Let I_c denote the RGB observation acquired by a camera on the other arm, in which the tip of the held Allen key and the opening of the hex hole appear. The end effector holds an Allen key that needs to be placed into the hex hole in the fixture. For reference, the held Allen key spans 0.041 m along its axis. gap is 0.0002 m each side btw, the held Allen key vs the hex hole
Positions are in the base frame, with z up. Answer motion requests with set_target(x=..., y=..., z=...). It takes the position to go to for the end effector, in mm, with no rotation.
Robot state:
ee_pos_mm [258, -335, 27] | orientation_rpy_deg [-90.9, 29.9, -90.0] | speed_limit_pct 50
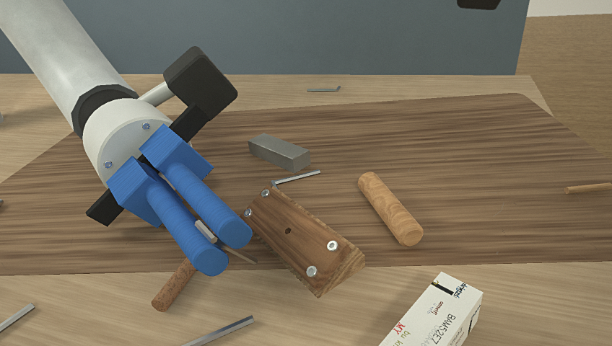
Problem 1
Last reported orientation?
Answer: [-90.9, 29.9, -90.0]
